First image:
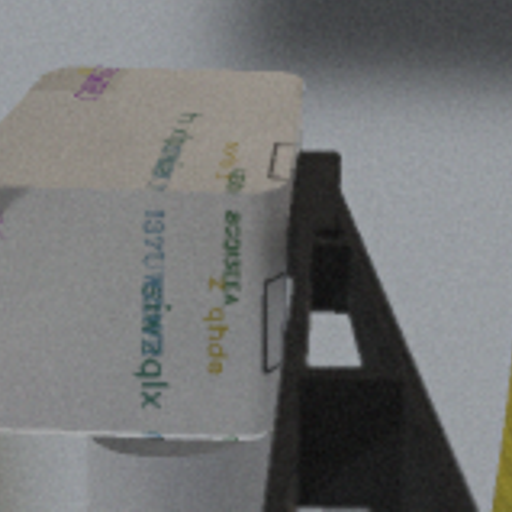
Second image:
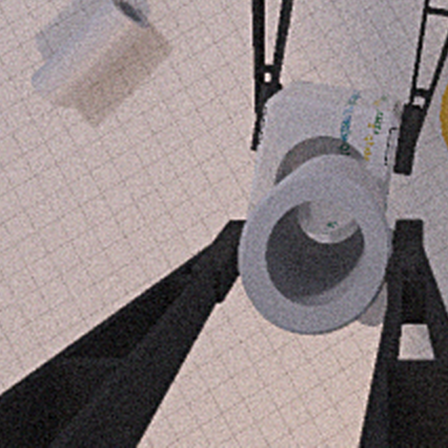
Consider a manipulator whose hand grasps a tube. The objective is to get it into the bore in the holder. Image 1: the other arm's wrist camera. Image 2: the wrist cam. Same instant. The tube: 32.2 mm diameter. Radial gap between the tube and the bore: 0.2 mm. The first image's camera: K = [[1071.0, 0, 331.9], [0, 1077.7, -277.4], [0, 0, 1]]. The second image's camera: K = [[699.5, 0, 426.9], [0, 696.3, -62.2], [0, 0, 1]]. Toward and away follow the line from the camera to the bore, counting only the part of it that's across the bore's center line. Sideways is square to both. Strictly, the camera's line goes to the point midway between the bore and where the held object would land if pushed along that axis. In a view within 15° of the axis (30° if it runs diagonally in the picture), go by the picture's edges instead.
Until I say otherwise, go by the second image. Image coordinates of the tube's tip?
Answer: (330,207)

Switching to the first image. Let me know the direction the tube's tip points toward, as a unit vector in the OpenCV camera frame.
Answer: [-0.04, -0.98, 0.21]

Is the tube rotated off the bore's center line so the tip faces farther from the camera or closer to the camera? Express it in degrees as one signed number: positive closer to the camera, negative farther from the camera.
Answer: -13

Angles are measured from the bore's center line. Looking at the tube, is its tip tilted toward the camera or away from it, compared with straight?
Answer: away

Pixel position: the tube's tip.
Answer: (188,411)

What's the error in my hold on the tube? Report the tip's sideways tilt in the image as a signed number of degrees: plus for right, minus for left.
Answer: -2°

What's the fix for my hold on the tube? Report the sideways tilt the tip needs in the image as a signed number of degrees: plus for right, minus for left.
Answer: 2°

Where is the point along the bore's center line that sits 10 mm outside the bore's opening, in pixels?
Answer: (156,394)

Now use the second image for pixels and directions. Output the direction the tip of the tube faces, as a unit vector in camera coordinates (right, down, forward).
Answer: [-0.09, 0.25, 0.96]

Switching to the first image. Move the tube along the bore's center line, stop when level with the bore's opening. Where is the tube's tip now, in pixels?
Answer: (189,325)

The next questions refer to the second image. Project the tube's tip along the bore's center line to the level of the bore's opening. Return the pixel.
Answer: (336,193)

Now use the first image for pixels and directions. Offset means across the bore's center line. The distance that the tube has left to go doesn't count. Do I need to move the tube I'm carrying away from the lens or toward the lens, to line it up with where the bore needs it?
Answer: I need to move it toward the lens.

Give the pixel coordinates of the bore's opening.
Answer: (157,331)

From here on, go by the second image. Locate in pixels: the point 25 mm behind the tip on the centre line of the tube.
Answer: (326,219)

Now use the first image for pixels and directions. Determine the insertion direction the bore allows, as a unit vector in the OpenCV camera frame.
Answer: [0.02, -1.00, 0.00]

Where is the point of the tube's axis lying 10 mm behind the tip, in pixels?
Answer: (189,482)

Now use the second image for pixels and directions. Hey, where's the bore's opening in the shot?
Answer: (323,185)

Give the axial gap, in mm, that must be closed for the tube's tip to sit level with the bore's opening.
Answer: 14 mm
